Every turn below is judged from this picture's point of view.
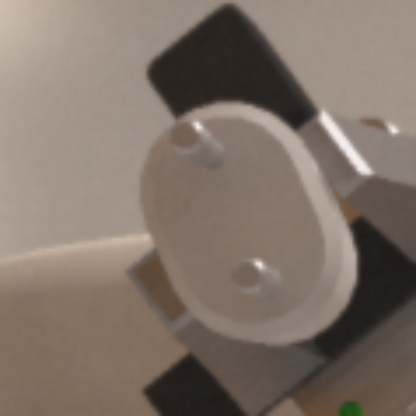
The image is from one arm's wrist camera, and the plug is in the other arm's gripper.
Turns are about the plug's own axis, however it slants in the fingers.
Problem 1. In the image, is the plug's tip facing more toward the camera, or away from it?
Toward
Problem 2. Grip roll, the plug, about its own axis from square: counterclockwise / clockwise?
Clockwise
